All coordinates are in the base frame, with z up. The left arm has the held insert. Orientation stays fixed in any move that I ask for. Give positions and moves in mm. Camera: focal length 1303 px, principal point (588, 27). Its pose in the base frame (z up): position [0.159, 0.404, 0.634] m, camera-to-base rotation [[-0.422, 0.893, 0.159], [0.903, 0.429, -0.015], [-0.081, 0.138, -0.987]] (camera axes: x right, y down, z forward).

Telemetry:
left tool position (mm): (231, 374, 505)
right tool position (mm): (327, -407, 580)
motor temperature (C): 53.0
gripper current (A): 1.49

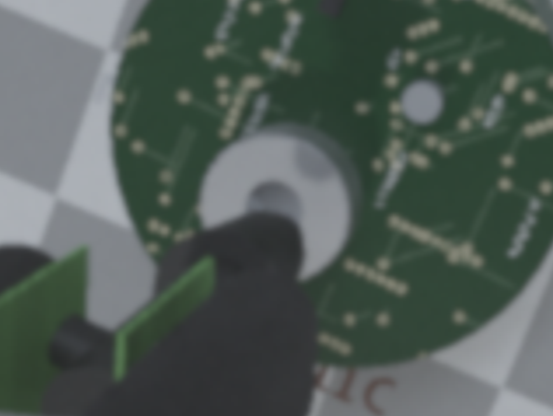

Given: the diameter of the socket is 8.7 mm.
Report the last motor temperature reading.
53.0 C
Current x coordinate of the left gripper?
231 mm
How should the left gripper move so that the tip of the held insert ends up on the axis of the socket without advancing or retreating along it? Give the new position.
(231, 370, 505)
